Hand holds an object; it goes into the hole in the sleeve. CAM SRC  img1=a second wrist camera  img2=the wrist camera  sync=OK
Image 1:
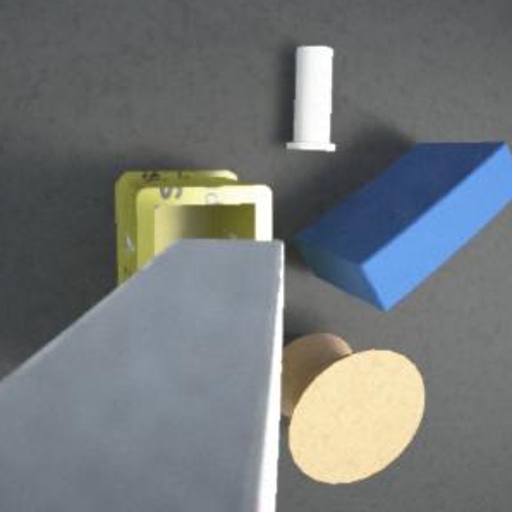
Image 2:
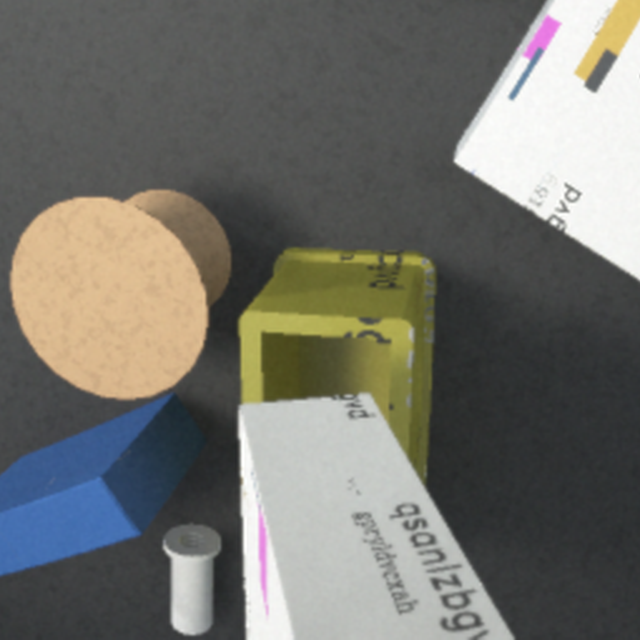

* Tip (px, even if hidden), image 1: (228, 383)
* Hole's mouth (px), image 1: (206, 333)
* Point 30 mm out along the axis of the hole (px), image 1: (239, 377)
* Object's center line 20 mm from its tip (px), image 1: (216, 425)
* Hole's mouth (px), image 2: (324, 479)
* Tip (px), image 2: (304, 548)
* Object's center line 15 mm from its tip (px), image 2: (319, 597)
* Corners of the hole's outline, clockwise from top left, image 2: (260, 331), (391, 339), (379, 603), (266, 590)
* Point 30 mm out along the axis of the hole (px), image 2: (291, 560)
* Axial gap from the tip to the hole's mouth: 28.2 mm
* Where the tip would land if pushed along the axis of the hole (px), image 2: (333, 472)
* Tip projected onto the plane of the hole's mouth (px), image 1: (199, 340)
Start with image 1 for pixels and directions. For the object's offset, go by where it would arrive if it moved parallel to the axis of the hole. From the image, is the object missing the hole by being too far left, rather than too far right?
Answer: Yes
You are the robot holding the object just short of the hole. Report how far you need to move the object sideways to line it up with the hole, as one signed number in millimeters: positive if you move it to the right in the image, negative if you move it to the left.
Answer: +1.9 mm
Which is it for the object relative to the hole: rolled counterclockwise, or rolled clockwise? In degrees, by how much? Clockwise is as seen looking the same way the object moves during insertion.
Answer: 0 deg
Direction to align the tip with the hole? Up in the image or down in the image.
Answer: Up
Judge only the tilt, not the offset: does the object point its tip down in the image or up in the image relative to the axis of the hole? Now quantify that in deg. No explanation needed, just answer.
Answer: 0 deg
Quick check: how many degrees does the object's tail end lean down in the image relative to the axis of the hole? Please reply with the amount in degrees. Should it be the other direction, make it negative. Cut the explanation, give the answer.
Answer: 0
